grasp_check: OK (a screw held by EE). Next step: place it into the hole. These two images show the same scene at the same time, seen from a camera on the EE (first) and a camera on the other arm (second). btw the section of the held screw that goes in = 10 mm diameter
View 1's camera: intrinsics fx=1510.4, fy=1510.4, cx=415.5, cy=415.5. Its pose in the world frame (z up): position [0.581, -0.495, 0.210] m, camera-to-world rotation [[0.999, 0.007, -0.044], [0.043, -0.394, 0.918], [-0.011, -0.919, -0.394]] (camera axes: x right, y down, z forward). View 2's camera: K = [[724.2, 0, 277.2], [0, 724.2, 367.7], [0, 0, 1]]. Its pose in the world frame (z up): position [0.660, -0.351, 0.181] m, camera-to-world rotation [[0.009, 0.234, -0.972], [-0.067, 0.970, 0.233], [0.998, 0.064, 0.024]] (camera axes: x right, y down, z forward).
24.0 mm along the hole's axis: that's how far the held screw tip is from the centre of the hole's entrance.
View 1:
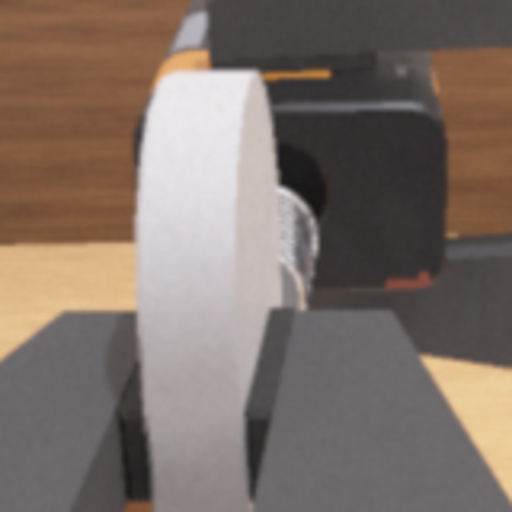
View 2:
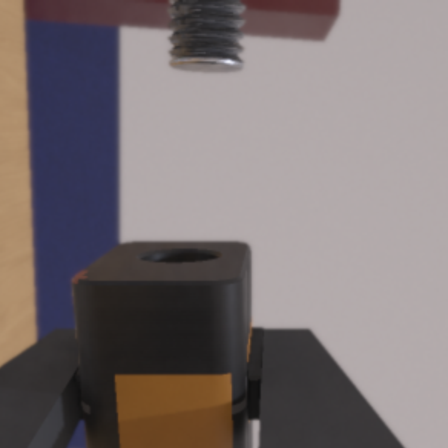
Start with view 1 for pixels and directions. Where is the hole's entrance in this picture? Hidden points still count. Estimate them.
(274, 195)
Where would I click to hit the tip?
(263, 235)
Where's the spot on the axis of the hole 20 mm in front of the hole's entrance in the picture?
(265, 266)
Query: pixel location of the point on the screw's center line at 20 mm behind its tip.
(238, 319)
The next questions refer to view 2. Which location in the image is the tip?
(206, 68)
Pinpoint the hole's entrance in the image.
(179, 255)
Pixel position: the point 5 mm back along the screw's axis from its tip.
(206, 25)
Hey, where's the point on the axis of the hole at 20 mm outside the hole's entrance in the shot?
(173, 101)
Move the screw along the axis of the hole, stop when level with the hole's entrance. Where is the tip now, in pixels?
(212, 255)
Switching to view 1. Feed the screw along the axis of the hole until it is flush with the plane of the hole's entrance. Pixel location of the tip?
(274, 154)
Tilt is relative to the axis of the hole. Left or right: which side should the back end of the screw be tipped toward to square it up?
Right
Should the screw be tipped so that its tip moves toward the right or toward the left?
Its tip should move toward the left.
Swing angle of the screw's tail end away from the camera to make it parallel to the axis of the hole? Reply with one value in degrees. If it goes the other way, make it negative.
0.9
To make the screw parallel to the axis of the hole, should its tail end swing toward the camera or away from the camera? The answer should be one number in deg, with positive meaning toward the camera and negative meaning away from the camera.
-0.9
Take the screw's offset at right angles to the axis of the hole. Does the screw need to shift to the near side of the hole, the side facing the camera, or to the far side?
far
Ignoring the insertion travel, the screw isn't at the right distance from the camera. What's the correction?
Move it farther from the camera.
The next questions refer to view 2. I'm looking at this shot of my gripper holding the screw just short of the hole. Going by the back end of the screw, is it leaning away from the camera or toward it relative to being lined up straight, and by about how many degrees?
Away from the camera, 2.4°
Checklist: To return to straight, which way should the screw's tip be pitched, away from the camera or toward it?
The tip should be pitched 2.4° away from the camera.
